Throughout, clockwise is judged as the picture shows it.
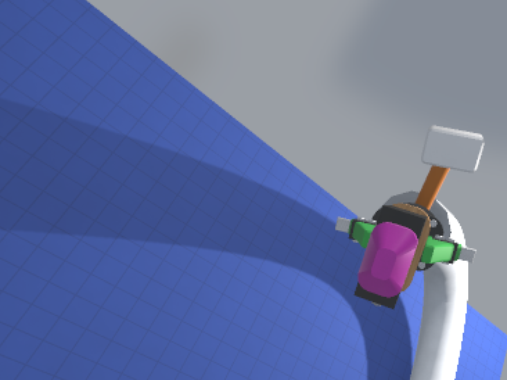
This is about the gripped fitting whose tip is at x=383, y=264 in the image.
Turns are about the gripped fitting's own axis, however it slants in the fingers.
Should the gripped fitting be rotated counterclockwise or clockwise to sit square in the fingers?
counterclockwise
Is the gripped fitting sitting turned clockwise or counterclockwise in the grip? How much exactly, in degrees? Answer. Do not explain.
5° clockwise
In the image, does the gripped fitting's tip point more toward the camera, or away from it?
toward
